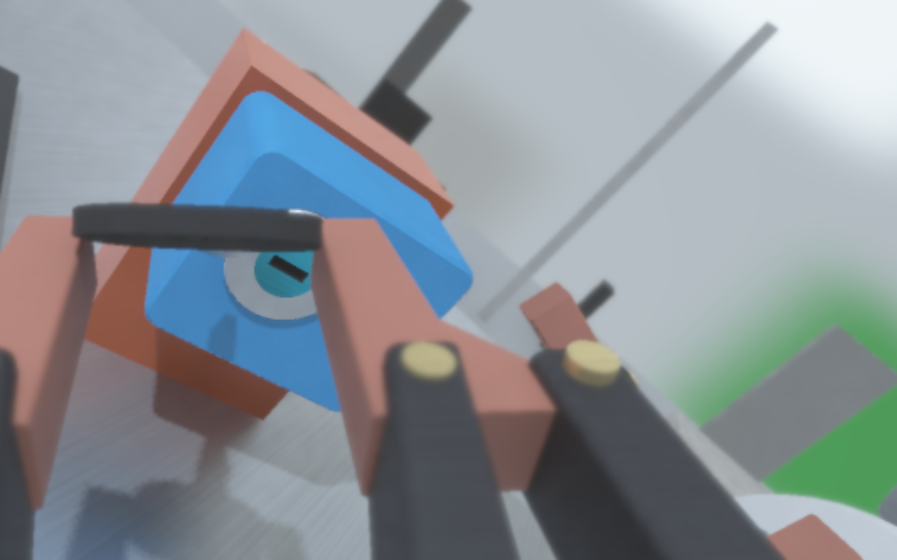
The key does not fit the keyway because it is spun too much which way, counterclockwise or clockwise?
counterclockwise
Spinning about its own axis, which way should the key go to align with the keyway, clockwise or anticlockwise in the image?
It should go clockwise.
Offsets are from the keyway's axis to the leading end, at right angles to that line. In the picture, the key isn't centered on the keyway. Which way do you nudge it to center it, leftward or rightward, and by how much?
Rightward, 9.8 mm
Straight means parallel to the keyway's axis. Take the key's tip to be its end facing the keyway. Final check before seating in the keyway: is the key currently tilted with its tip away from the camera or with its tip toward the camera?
It is tilted with its tip 34° away from the camera.
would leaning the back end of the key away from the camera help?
yes
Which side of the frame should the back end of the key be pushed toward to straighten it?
Right
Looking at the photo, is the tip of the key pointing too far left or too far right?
It's pointing too far right.
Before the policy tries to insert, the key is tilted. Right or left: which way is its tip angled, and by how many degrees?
Right, 2 degrees
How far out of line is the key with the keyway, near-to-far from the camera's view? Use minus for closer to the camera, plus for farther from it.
-9.6 mm
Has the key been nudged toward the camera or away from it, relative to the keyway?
Toward it
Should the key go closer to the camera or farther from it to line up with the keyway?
Farther
